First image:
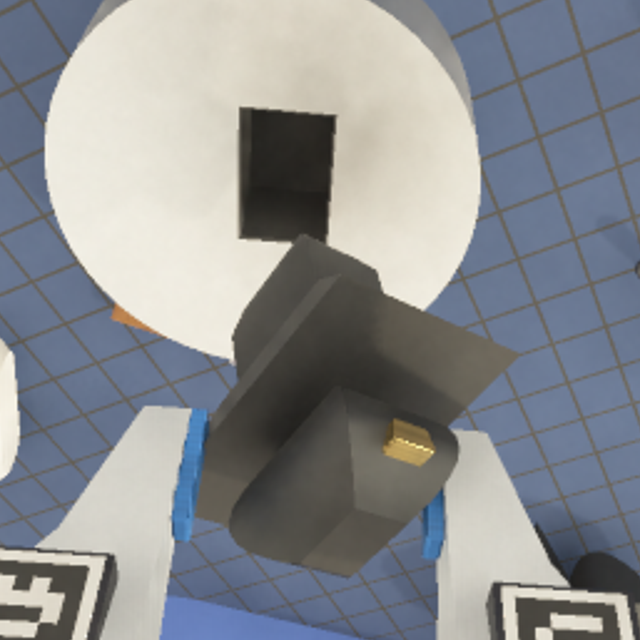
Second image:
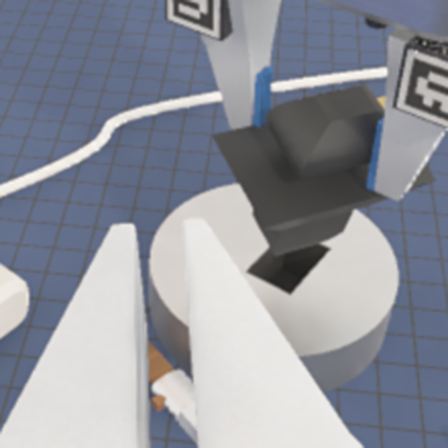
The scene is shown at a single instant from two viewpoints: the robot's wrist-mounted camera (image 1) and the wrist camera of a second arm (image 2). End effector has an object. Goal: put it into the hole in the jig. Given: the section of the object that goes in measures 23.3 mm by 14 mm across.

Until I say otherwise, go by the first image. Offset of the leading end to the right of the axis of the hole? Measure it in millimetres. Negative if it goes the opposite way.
+4.7

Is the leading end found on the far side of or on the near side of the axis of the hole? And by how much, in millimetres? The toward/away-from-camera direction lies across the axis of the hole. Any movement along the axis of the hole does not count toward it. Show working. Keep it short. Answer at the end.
The first image: leading end at (298, 284), hole at (285, 179)
The second image: leading end at (293, 233), hole at (289, 259)
Let g be the gap along the axis, d the offset away from the first image's camera, and s the offset to the right in the first image
s ≈ 4.7 mm
In the first image it looks 16.5 mm out along the axis: 0.49 g + 0.87 d - 0.02 s = 16.5
In the second image it looks 7.8 mm out along the axis: 0.72 g - 0.6 d - 0.34 s = 7.8
Solving: g = 19.7 mm, d = 8.0 mm
Answer: Far side, 8.0 mm

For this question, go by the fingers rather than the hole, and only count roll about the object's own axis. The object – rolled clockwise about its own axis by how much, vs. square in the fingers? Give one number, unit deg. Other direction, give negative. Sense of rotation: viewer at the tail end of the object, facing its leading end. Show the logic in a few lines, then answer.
Across its leading end, its midline runs from (271, 272) to (325, 295)
Square in the fingers, that would run from (266, 285) to (330, 282)
So it's rolled about 31° clockwise
Answer: +31

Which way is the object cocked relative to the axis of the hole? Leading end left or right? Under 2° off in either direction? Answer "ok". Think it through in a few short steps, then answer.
Leading end at (298, 284)
50 mm back along its center line: (347, 518)
If it were straight, that would be at (275, 496)
The difference has a component of 76.4 px right
At about 7.31 px/mm, that's 76.4 / 7.31 = 10.5 mm
Its tail end leans asin(10.5 / 50) = 12° that way, so its leading end points left
Answer: Left

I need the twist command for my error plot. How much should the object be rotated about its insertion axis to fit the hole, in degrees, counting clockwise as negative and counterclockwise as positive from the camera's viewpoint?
30°

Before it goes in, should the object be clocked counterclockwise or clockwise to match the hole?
counterclockwise

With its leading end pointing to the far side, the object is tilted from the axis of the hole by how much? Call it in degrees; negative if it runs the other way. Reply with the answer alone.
-4

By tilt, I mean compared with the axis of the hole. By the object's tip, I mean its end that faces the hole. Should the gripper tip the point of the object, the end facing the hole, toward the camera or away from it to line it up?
Away from it

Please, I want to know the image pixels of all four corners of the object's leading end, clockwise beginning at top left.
(301, 233), (355, 258), (296, 330), (243, 309)

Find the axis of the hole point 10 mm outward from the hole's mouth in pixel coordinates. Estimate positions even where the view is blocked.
(280, 209)

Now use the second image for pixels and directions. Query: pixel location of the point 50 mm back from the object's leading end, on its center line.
(340, 116)

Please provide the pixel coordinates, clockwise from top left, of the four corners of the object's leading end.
(258, 226), (311, 211), (329, 240), (274, 256)

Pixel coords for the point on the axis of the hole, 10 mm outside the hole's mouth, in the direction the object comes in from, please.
(292, 236)

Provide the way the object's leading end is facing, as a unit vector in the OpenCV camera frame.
[-0.13, 0.57, 0.81]

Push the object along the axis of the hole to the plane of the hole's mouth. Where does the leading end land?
(286, 280)

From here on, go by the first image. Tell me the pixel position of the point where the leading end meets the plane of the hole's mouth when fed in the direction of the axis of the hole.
(305, 222)
